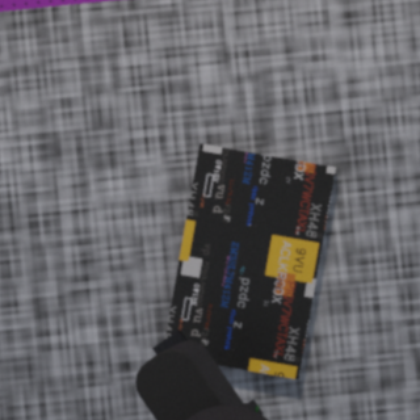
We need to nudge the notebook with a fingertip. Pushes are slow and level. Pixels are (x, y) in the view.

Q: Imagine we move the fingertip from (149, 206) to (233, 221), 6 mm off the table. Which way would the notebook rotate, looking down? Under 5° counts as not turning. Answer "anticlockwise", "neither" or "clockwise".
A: clockwise
